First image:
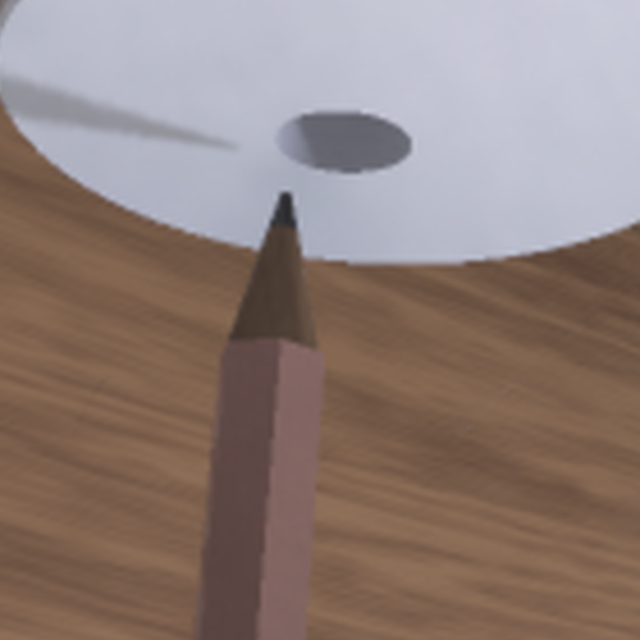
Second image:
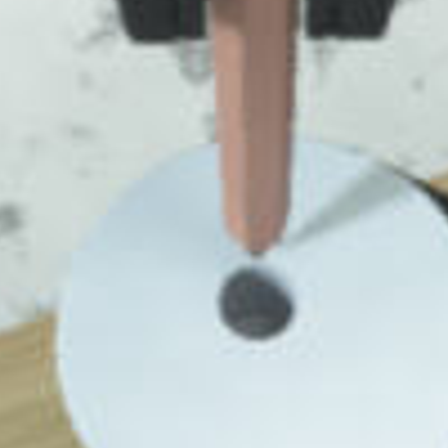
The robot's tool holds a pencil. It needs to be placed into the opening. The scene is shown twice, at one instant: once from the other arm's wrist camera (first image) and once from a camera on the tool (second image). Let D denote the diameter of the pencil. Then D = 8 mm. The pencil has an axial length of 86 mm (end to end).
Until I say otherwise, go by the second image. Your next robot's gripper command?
Shift the pencil 5.2 mm towards the camera. Then guide it straight in.
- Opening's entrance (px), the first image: [343, 143]
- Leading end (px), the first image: [286, 193]
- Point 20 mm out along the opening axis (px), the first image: [328, 404]
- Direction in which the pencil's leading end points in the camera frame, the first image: [0.05, -0.84, 0.54]
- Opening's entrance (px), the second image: [257, 302]
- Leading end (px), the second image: [257, 256]
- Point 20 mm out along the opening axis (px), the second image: [256, 252]
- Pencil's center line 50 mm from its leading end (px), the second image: [256, 90]
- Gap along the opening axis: 2.9 mm
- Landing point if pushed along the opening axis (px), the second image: [257, 263]
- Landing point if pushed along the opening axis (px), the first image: [288, 158]
